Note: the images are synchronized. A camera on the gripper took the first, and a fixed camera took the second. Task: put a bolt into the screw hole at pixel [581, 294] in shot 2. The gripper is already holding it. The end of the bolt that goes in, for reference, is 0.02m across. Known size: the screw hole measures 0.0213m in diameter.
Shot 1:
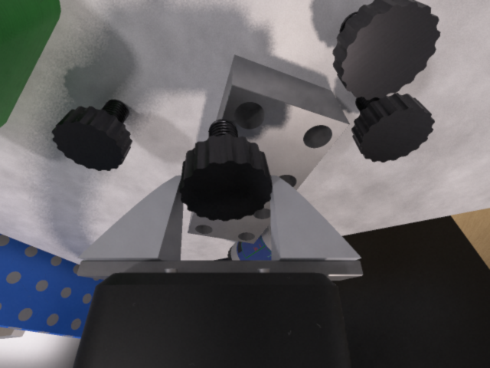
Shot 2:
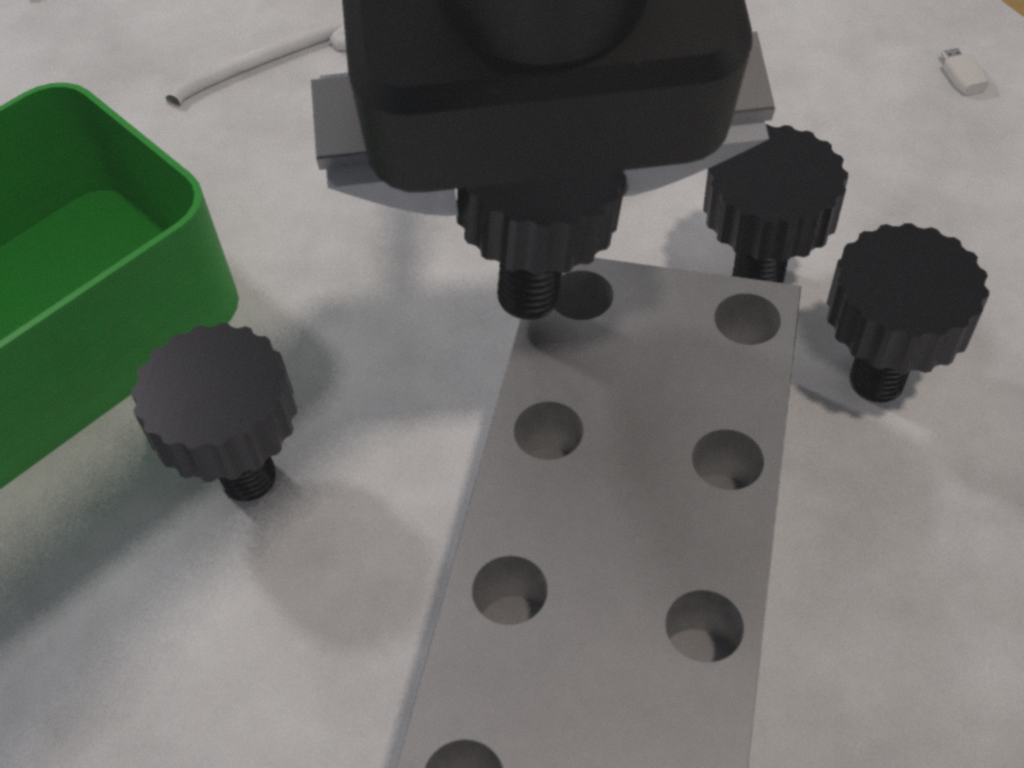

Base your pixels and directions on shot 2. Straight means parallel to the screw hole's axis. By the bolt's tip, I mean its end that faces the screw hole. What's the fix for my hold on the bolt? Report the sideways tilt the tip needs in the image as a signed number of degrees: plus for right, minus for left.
6.1°
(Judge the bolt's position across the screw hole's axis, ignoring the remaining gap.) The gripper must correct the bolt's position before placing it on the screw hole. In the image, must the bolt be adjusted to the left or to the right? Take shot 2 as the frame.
To the right
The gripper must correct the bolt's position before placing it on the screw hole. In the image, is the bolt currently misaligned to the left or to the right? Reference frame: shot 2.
To the left
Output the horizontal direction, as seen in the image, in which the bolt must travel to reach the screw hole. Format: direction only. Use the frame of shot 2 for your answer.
right
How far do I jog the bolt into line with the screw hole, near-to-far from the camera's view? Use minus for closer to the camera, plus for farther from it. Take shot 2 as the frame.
+8.0 mm
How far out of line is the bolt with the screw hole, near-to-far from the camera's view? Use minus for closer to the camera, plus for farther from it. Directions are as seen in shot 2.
-8.0 mm
